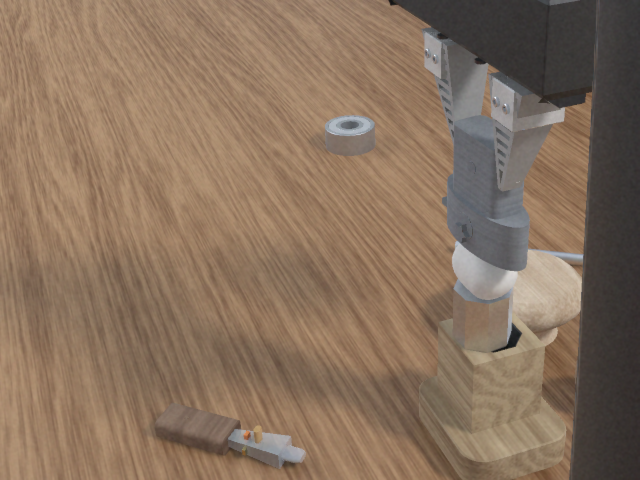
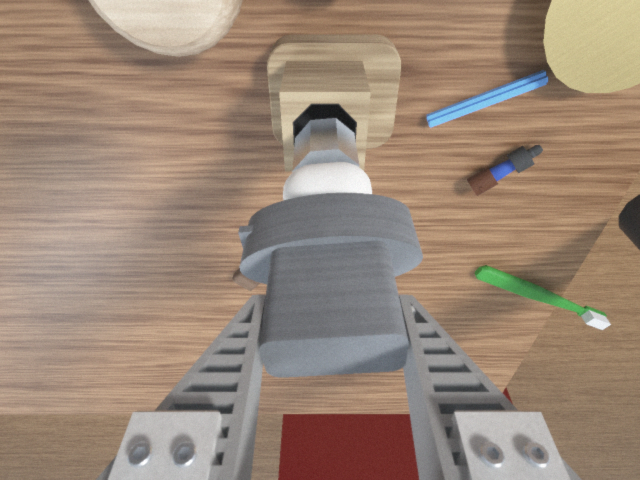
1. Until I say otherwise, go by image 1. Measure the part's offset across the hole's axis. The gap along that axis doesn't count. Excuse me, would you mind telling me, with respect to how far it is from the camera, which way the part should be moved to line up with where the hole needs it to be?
Farther from the camera
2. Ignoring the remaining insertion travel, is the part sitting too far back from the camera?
No.
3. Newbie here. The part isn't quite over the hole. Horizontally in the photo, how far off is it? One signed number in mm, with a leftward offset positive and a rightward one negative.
+4 mm
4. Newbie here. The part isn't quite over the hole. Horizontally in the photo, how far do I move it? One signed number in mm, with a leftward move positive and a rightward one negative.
-4 mm
